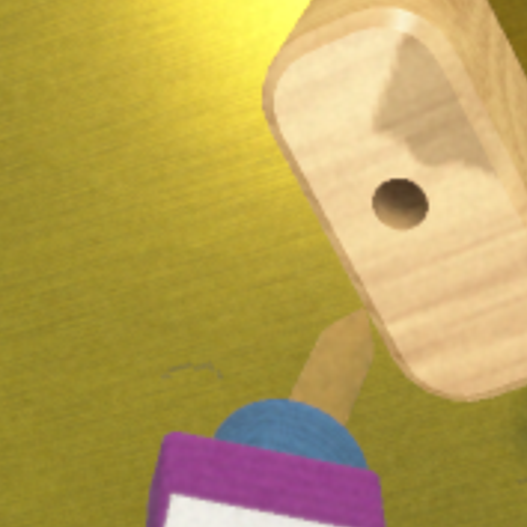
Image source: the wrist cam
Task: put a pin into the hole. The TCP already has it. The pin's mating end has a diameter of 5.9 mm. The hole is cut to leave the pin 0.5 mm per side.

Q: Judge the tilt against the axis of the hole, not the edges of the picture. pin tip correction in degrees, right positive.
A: -3.0
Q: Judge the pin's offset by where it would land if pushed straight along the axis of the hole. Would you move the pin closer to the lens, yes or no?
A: Yes
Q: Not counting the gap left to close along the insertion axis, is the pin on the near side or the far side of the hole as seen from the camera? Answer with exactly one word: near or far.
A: far
